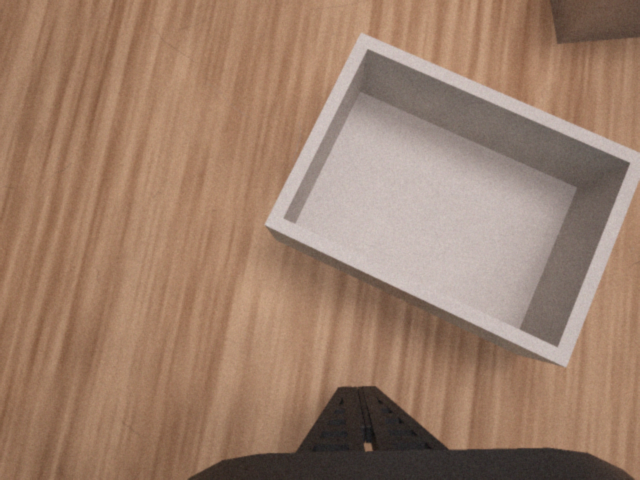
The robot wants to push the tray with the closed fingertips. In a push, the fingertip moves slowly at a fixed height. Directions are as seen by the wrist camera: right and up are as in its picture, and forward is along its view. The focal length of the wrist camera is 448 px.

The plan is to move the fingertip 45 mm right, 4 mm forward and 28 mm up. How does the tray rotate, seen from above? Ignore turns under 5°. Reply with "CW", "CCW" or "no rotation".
CCW
